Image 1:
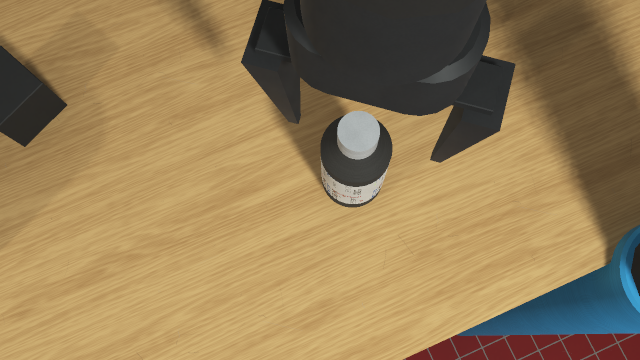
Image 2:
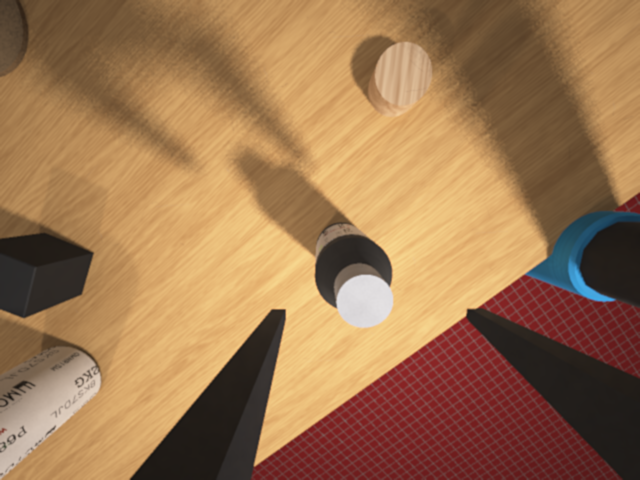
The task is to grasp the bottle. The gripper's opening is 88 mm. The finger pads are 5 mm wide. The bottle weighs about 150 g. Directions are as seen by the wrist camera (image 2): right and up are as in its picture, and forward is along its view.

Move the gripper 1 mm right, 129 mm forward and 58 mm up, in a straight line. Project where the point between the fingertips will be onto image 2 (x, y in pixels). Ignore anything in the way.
[347, 218]

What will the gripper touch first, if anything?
The bottle

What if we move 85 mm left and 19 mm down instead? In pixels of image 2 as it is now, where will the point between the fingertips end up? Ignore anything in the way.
[200, 352]

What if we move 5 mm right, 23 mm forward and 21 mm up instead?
[374, 264]
